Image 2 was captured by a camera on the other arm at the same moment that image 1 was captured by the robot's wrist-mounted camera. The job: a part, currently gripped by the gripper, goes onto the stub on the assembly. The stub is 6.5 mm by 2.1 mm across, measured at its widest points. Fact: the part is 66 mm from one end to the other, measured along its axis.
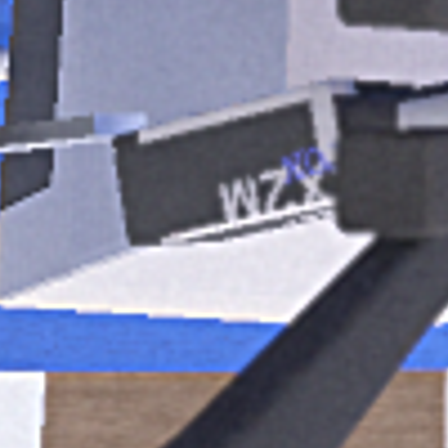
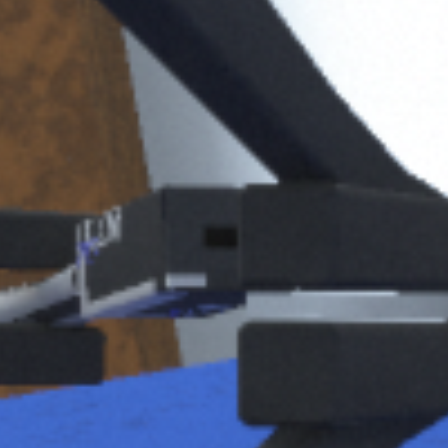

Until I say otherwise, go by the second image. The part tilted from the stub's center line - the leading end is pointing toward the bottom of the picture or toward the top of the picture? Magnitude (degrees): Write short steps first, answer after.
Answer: Leading end at x=235, y=237
50 mm back along its center line: x=60, y=302
If it were straight, that would be at x=2, y=247
The difference has a component of 56.1 px toward the bottom of the picture
At about 8.41 px/mm, that's 56.1 / 8.41 = 6.7 mm
Its rear end leans asin(6.7 / 50) = 8° that way, so its leading end points toward the top of the picture
Answer: Up, 8 degrees
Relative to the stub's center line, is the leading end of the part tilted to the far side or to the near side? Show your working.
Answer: Leading end at x=235, y=237
50 mm back along its center line: x=60, y=302
If it were straight, that would be at x=2, y=247
The difference has a component of 53.6 px to the far side
At about 7.76 px/mm, that's 53.6 / 7.76 = 6.9 mm
Its rear end leans asin(6.9 / 50) = 8° that way, so its leading end points to the near side
Answer: Near side
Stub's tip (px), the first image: x=121, y=125
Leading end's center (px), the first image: x=168, y=190
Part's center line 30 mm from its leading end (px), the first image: x=444, y=122
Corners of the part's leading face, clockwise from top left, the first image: x=108, y=135, x=208, y=137, x=225, y=241, x=126, y=248
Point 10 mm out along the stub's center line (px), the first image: x=197, y=116
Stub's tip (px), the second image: x=274, y=305
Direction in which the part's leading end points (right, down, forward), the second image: [0.55, -0.12, -0.83]
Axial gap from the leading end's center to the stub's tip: 6.3 mm
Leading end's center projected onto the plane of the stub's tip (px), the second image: x=271, y=236
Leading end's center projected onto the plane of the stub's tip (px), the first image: x=121, y=194
